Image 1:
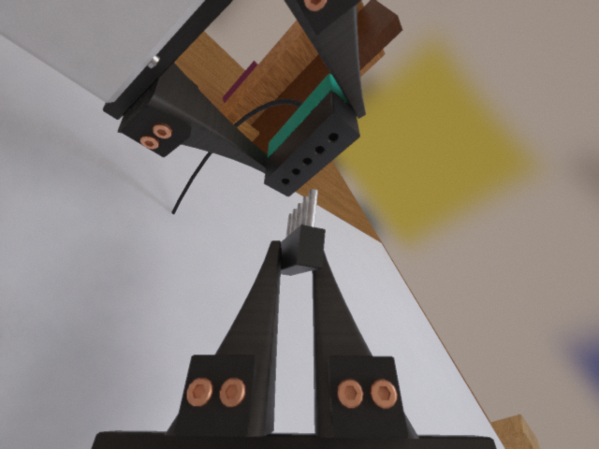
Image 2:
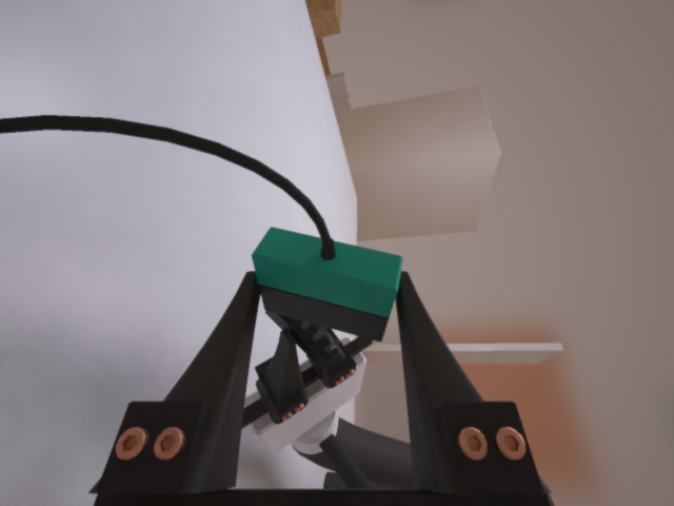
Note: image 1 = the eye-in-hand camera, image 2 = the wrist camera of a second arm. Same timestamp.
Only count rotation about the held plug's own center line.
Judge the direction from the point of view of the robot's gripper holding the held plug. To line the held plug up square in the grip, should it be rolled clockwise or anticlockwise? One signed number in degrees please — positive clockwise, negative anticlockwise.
-17

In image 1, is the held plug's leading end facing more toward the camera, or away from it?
Away

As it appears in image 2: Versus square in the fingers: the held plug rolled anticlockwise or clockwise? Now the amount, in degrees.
17° anticlockwise
